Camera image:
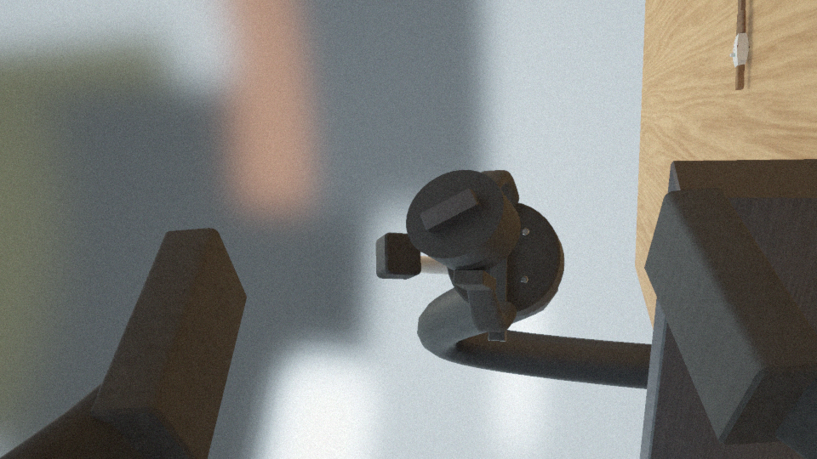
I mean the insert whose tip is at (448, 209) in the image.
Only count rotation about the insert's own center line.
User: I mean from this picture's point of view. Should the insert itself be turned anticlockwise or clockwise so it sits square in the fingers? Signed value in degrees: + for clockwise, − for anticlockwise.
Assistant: 26
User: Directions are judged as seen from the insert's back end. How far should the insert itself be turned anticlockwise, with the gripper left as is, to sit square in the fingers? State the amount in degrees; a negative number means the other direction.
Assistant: 26
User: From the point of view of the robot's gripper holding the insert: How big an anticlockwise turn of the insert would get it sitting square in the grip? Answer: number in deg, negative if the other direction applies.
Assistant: 26
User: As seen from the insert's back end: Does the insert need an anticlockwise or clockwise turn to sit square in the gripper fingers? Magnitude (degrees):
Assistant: 26° anticlockwise
